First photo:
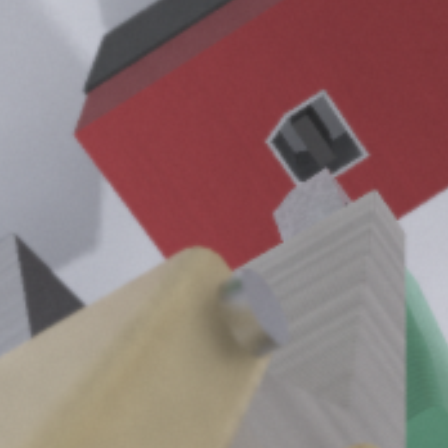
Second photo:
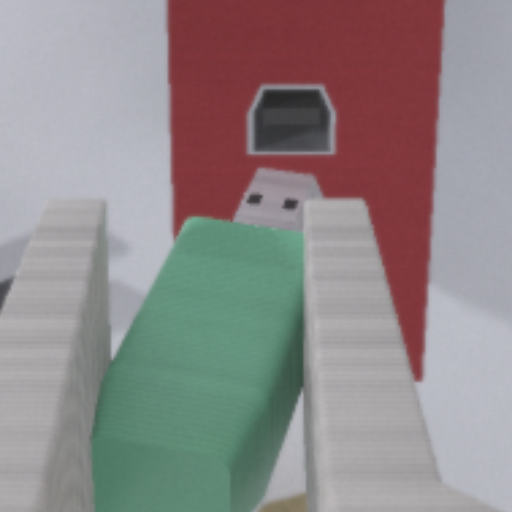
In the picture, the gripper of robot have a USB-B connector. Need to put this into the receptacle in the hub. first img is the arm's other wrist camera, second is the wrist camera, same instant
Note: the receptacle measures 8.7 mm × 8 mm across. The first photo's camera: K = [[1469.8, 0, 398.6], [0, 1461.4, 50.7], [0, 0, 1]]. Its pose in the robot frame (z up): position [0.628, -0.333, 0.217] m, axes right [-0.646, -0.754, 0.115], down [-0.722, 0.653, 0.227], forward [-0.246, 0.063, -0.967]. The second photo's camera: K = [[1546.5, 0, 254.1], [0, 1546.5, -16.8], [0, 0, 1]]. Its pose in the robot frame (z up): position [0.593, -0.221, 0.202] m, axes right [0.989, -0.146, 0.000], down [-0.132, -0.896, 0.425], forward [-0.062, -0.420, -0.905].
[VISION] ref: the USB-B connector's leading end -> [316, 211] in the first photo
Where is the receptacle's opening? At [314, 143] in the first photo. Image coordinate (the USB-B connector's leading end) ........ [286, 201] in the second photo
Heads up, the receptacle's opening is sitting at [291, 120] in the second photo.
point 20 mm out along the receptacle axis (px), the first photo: [325, 199]
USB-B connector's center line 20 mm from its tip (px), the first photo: [361, 322]
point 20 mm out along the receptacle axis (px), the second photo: [296, 221]
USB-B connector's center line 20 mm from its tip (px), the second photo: [232, 324]
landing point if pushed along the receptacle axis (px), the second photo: [283, 106]
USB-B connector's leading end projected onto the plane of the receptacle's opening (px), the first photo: [306, 157]
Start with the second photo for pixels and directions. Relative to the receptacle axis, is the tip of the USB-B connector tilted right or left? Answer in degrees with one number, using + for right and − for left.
15
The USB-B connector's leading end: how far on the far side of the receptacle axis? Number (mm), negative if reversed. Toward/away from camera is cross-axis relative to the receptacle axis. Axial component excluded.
-1.7
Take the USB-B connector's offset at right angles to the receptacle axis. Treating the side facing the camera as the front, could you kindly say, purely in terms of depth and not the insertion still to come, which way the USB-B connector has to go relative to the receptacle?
Toward the back
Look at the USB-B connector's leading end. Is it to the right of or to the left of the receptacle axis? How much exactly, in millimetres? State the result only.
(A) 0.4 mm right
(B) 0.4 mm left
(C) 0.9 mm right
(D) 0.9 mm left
D
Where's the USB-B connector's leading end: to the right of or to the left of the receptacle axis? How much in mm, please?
0.9 mm left
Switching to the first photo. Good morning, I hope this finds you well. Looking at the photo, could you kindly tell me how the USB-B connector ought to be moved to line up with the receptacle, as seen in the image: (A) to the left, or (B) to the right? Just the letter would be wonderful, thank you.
B
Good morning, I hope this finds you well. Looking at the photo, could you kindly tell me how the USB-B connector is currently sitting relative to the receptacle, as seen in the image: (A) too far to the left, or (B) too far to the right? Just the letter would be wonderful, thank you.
A
